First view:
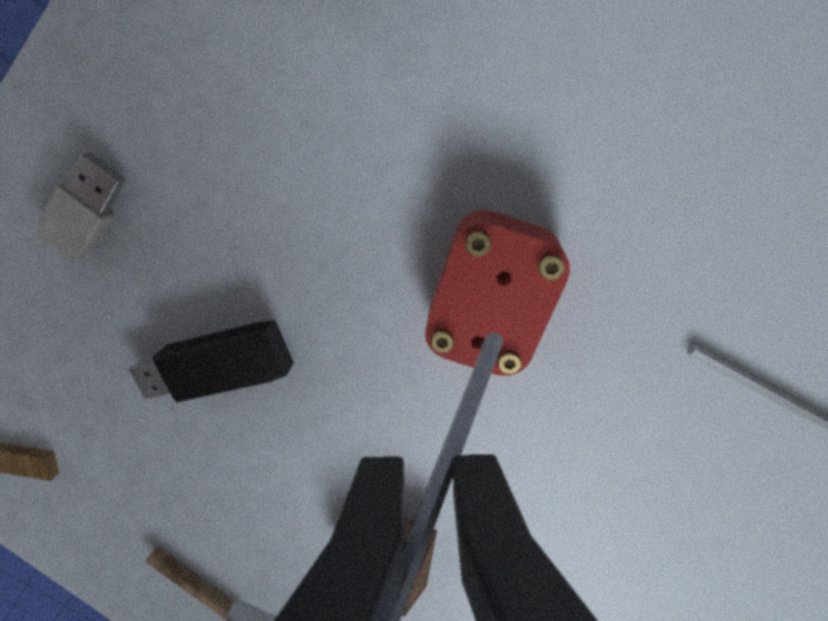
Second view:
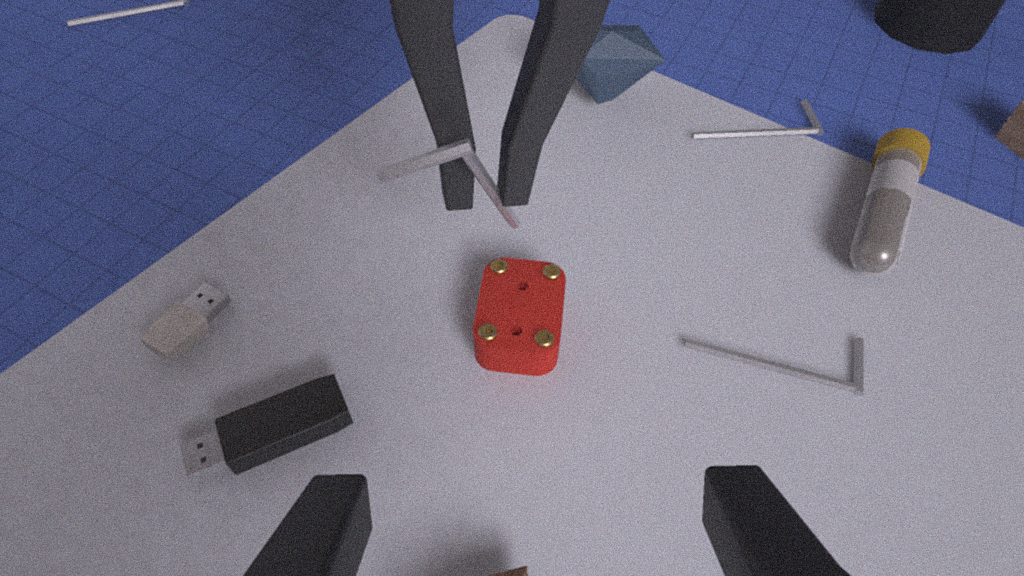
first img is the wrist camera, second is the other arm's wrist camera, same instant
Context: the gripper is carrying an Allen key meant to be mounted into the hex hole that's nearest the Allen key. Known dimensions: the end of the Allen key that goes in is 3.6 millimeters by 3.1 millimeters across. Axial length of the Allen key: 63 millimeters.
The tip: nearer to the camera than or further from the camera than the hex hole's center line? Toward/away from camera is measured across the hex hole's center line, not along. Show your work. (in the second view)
The second view: tip at [514, 224], hex hole at [522, 285]
The first view: tip at [495, 337], hex hole at [504, 278]
Let g be the gap along the axis, d the offset away from the second view's camera, and s the offset to the right in the second view
s ≈ -3.3 mm
In the second view it looks 19.6 mm out along the axis: 0.61 g + 0.79 d + 0.01 s = 19.6
In the first view it looks 11.4 mm out along the axis: 0.35 g - 0.86 d + 0.37 s = 11.4
Solving: g = 33.5 mm, d = -1.0 mm
So: nearer

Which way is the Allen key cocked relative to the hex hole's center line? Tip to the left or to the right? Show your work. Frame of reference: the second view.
Tip at [514, 224]
50 mm back along its center line: [475, 165]
If it were straight, that would be at [518, 93]
The difference has a component of 39.3 px to the left
At about 3.93 px/mm, that's 39.3 / 3.93 = 10.0 mm
Its back end leans asin(10.0 / 50) = 12° that way, so its tip points to the right
So: right

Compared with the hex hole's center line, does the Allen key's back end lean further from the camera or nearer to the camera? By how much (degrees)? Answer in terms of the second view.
26° nearer

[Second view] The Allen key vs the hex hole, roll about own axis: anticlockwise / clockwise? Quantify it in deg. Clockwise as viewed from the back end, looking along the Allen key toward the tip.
19° anticlockwise
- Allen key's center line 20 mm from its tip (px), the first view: [464, 418]
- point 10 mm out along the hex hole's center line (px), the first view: [506, 293]
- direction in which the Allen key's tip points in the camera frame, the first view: [0.37, -0.69, 0.62]
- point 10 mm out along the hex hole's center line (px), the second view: [523, 268]
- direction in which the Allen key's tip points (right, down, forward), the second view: [0.20, 0.20, 0.96]
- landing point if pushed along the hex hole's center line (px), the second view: [513, 287]
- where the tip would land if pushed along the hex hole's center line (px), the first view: [490, 279]

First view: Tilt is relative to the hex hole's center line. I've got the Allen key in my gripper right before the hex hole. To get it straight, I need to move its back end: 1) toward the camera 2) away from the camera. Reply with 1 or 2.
1
